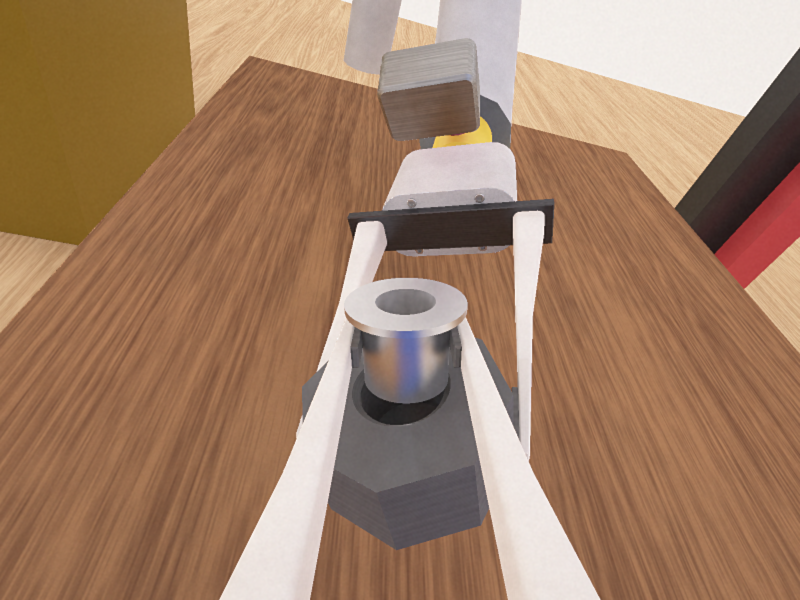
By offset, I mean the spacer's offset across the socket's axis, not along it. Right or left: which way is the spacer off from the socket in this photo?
It's off to the right.

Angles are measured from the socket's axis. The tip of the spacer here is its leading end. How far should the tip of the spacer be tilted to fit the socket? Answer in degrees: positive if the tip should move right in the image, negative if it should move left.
+10°

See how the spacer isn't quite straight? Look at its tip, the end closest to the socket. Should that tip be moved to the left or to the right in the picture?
Right

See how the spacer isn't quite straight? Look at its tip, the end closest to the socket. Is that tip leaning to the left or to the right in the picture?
Left

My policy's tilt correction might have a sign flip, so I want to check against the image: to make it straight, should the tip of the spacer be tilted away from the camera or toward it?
The tip should be tilted away from the camera.

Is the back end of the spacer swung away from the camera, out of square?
Yes

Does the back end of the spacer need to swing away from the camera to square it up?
No
